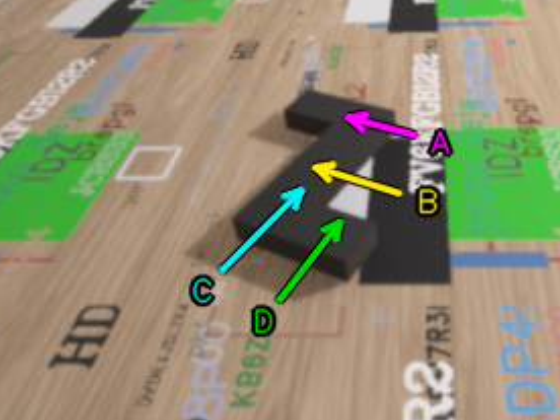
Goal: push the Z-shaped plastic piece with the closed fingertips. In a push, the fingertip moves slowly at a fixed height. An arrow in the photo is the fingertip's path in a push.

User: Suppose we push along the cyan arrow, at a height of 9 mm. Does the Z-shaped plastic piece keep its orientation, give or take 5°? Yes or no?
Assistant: Yes
